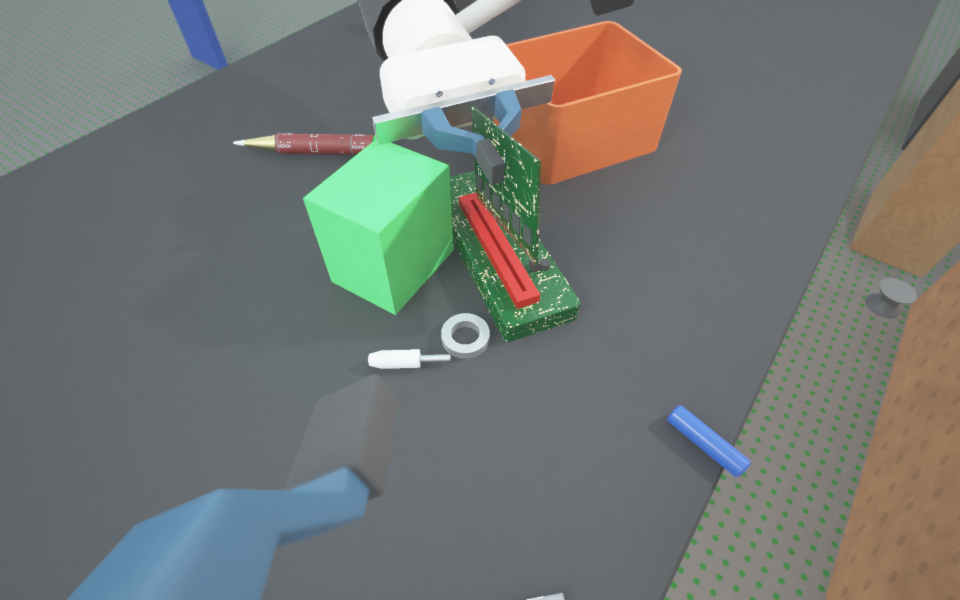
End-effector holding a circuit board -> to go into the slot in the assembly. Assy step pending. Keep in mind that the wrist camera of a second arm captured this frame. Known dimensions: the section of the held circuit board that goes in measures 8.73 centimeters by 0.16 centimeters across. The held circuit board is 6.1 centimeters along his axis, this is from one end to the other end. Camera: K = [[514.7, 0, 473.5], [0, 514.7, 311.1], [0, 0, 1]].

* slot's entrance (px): (496, 241)
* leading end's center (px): (504, 228)
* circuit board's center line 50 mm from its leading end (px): (502, 150)
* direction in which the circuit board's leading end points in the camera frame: [0.06, 0.76, 0.65]
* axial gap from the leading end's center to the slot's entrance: 14.1 mm
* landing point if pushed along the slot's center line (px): (503, 244)
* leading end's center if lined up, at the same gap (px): (496, 225)
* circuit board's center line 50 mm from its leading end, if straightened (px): (508, 160)
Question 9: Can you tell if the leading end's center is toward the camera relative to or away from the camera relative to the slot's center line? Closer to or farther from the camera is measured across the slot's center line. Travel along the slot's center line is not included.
toward
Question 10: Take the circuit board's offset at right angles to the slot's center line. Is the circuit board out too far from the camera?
No
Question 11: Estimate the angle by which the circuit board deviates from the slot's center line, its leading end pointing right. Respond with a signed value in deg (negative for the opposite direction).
3.7
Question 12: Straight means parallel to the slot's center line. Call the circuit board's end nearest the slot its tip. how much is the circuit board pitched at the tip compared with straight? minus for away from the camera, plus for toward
+11.7°
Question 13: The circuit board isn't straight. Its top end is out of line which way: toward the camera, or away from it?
away
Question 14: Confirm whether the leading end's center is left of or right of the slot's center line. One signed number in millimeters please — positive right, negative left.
4.6
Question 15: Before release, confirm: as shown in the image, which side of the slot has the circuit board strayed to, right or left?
Right
